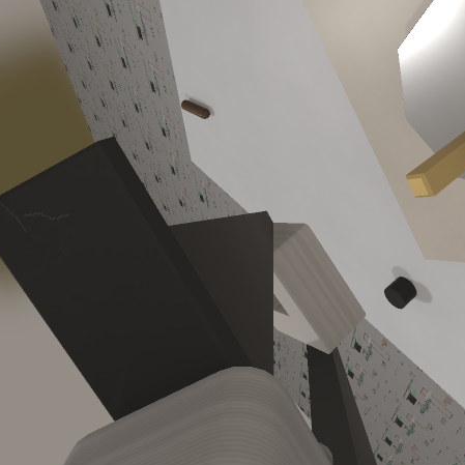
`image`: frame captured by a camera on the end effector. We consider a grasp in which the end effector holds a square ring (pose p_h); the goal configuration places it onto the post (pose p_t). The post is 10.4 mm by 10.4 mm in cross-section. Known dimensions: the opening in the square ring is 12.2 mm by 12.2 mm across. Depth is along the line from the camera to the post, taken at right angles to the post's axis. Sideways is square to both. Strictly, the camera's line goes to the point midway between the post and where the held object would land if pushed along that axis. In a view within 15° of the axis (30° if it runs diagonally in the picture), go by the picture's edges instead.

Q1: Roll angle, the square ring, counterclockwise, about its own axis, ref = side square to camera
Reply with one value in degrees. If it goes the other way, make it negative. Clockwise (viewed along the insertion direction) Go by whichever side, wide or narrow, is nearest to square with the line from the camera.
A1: -23.8
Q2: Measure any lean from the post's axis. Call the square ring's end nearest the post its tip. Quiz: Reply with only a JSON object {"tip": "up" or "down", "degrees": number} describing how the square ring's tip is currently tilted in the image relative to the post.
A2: {"tip": "up", "degrees": 4.6}
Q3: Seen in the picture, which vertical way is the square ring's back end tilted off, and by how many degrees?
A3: Down, 4.6°
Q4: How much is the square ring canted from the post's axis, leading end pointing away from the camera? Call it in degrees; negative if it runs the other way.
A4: -4.1
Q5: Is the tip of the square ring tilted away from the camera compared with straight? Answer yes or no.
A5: no
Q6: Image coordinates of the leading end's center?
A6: [308, 265]
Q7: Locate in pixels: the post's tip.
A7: [417, 187]
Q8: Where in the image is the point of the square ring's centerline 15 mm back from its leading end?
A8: [277, 294]
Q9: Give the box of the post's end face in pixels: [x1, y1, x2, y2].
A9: [406, 178, 428, 196]
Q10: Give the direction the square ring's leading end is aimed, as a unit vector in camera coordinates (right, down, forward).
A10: [0.71, -0.58, 0.39]
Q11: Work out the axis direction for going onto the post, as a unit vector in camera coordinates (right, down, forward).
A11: [0.75, -0.49, 0.45]
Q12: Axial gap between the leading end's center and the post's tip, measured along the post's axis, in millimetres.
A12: 59.6 mm
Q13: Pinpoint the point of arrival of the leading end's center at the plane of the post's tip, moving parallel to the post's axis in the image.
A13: [415, 182]
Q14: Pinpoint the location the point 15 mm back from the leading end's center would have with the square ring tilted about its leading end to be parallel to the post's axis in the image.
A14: [275, 290]
